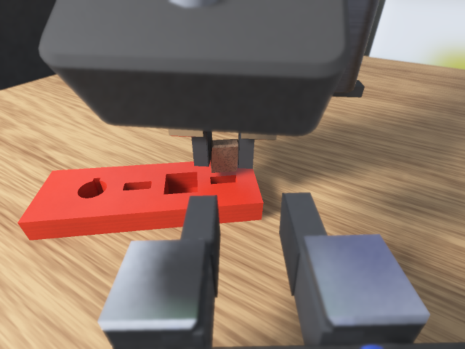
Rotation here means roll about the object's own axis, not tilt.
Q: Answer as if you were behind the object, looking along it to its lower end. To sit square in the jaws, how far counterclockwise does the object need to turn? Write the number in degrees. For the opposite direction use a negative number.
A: -13

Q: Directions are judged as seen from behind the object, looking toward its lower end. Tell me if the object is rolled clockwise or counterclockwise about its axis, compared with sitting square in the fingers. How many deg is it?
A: Counterclockwise, 13 degrees

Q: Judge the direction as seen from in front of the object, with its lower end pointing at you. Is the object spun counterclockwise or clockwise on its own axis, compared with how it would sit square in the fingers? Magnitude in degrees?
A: Clockwise, 13 degrees

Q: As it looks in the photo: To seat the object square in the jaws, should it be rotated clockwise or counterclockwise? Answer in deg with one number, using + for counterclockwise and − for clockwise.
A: -13
